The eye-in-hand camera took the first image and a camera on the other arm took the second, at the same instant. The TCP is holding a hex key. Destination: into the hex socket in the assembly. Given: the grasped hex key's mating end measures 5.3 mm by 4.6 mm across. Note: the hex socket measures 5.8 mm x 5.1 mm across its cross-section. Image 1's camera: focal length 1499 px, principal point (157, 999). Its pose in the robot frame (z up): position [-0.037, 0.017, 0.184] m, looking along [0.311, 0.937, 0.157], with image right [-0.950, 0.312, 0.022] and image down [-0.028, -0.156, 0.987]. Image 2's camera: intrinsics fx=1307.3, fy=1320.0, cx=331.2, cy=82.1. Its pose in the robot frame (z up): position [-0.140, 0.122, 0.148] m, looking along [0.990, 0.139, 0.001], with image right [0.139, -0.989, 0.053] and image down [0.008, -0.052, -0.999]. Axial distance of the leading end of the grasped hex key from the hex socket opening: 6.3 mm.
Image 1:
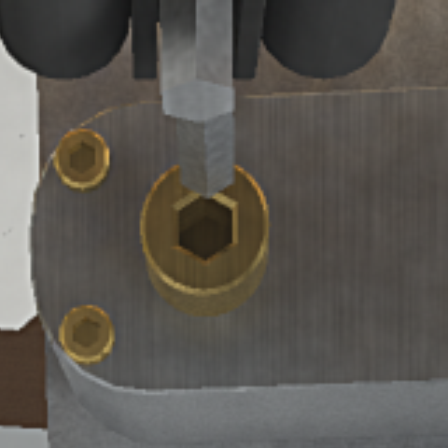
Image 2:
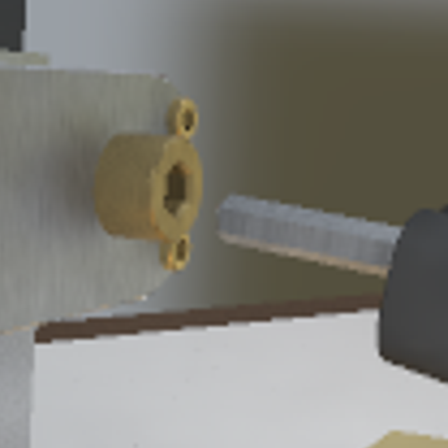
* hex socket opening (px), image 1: (204, 225)
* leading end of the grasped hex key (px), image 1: (207, 169)
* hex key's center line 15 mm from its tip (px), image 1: (203, 75)
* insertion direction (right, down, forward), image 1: [0.06, -0.16, 0.99]
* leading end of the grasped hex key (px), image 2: (225, 217)
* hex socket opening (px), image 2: (178, 189)
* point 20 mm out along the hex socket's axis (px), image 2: (342, 204)
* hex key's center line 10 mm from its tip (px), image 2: (307, 234)
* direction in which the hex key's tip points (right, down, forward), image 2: [-0.91, -0.14, 0.39]
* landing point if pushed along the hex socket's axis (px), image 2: (175, 212)
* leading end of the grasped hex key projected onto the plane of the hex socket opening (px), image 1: (209, 196)
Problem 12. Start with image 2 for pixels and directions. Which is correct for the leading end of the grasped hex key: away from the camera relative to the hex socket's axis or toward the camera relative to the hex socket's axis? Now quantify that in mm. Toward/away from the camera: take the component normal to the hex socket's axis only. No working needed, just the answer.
toward, 0.2 mm
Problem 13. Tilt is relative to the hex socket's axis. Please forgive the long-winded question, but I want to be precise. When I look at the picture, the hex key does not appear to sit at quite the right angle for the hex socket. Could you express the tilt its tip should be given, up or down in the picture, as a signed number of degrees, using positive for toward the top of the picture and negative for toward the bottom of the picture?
-5°
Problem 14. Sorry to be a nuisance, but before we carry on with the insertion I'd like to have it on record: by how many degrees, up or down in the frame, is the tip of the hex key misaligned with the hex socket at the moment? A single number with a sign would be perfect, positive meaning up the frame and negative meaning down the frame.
+5°
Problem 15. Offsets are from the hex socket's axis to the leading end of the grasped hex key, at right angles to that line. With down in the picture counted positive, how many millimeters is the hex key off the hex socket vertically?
2.5 mm
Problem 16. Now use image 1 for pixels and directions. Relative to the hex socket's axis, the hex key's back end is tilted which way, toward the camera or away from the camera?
away
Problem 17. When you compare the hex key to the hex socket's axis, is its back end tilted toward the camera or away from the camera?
away
